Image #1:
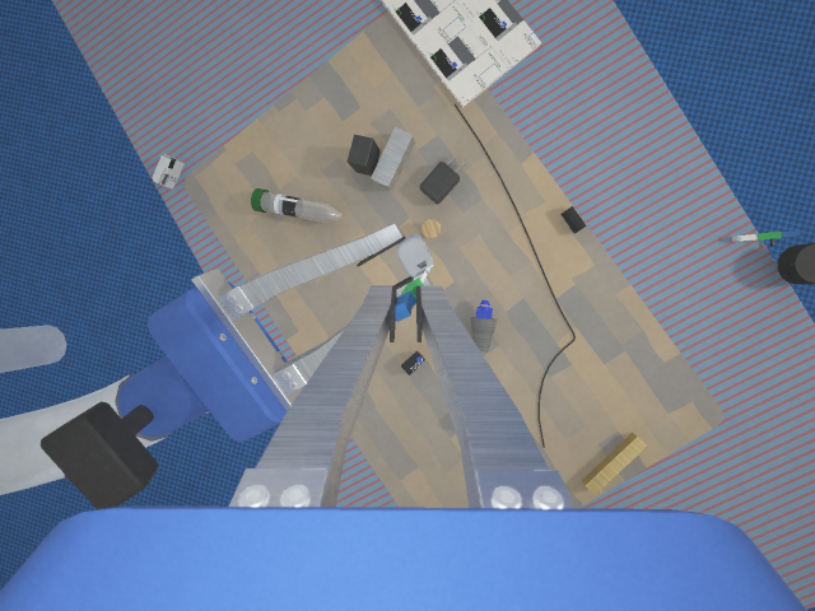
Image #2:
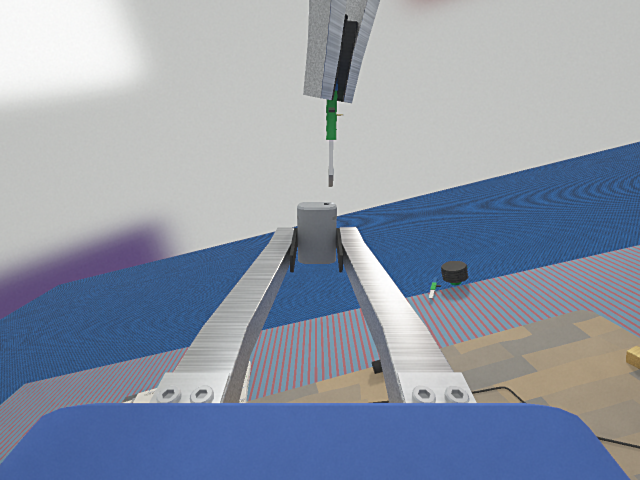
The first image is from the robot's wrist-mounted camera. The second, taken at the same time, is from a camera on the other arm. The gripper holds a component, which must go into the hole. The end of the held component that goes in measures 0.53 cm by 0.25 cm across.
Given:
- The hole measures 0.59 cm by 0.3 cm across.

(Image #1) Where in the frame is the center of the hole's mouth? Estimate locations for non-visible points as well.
(422, 265)

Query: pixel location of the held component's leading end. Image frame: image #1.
(422, 272)

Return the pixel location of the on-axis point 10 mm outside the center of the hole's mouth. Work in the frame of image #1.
(422, 267)

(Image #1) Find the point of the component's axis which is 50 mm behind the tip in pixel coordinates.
(406, 301)

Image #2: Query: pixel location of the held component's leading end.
(330, 185)

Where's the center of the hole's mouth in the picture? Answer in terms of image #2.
(326, 203)

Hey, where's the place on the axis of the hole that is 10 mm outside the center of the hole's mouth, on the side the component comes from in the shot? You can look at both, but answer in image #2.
(326, 186)

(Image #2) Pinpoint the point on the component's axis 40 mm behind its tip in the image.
(331, 107)

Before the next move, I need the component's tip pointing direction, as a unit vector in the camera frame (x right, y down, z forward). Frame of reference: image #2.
[0.01, 0.87, 0.49]

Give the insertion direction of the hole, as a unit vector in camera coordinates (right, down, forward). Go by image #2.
[0.00, 0.95, 0.32]

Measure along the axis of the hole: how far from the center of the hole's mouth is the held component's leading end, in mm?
11 mm

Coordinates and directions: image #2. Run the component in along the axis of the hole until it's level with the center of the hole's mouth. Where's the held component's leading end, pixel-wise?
(330, 204)

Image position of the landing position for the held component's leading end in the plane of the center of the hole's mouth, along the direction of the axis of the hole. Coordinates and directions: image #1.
(422, 269)

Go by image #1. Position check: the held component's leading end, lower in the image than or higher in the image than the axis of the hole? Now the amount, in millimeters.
Lower, 3 mm

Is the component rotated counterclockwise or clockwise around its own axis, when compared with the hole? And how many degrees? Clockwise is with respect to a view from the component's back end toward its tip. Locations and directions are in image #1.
Can't tell exactly from this view: probably between 25° clockwise and 8° counterclockwise. A closer look or another angle would help.

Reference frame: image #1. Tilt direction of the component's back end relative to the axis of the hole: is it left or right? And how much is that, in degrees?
Left, 9°

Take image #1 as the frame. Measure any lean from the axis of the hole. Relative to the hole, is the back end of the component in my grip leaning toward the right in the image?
No

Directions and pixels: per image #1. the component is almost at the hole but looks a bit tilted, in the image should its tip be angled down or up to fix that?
its tip should be angled down.

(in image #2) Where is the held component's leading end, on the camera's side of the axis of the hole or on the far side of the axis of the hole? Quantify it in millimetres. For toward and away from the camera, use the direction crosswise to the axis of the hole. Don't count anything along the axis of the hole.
Camera's side, 1 mm

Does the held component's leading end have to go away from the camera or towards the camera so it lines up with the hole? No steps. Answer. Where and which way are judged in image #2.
Away

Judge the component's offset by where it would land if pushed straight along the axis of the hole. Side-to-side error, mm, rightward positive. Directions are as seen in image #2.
2 mm
